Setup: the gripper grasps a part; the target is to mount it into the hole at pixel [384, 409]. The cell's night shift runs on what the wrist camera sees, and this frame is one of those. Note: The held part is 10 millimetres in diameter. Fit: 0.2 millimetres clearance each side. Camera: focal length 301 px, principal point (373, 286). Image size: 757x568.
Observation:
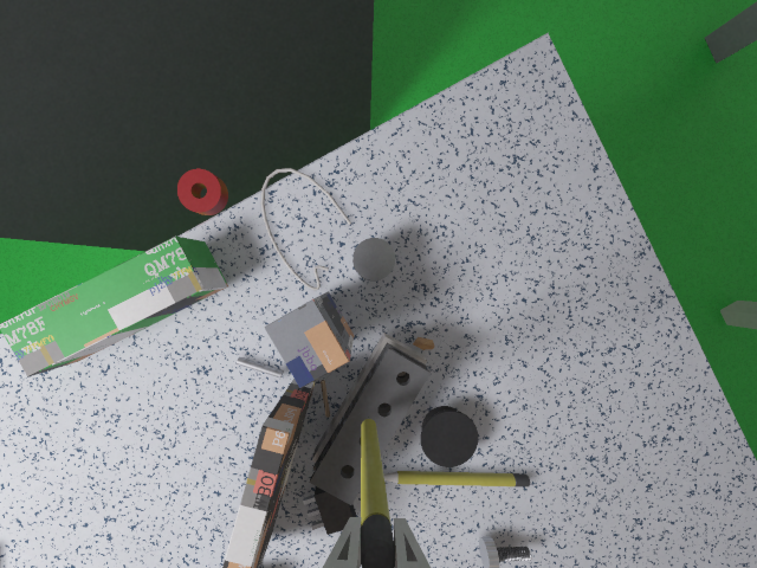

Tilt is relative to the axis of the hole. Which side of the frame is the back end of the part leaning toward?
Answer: Right
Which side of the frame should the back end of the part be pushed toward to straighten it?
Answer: Left
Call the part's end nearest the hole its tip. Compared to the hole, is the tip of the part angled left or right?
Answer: Left.
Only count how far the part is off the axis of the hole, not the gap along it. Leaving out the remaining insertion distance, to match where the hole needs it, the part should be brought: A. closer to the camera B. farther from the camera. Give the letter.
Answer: A
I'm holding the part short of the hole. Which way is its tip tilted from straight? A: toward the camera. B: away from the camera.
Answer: B
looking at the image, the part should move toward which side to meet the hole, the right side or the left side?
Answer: the right side
